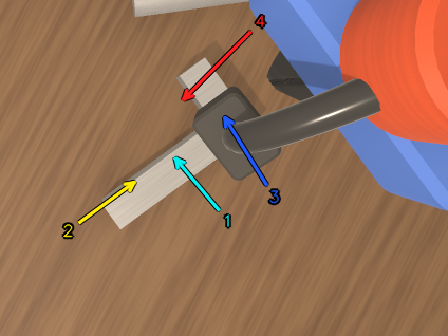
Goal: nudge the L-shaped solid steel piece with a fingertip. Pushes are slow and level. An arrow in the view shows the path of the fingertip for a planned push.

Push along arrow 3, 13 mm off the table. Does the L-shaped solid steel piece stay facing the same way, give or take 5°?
No

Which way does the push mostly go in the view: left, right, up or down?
up

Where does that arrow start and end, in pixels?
From [266, 184] to [224, 117]
